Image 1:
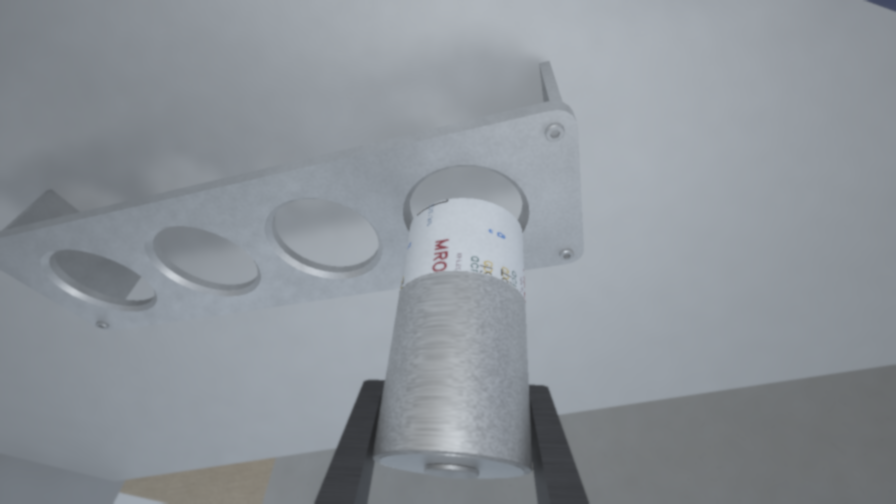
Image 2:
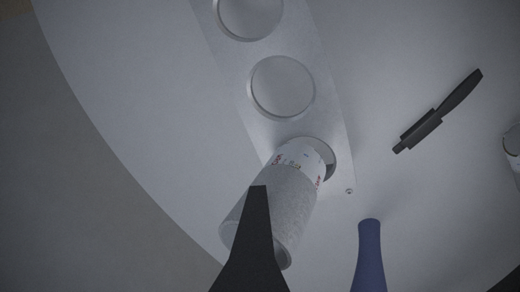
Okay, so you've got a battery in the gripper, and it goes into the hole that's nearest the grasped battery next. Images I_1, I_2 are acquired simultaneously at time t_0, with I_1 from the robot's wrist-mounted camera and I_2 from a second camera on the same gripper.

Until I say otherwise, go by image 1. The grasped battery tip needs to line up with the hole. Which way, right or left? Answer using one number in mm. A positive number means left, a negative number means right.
0.0

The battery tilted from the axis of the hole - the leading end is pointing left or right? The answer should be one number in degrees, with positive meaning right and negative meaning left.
+2

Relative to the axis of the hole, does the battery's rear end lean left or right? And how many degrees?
Left, 2 degrees

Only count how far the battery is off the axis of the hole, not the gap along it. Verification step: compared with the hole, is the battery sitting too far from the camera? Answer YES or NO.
YES

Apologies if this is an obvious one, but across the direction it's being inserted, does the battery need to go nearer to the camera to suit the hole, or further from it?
nearer

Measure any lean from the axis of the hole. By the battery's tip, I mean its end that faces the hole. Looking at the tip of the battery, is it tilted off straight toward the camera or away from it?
Toward

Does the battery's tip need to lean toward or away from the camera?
It needs to lean away from the camera.
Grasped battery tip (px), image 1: [465, 235]
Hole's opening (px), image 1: [465, 217]
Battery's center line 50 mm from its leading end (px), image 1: [454, 412]
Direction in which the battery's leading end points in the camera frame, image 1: [0.07, -0.81, 0.58]
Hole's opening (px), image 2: [305, 162]
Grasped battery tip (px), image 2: [298, 166]
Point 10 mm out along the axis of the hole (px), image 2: [303, 172]
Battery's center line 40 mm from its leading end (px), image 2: [273, 214]
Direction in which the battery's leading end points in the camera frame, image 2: [0.42, -0.48, 0.77]
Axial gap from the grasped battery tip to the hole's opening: 4.0 mm
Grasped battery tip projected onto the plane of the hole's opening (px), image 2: [299, 162]
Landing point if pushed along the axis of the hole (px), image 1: [465, 226]
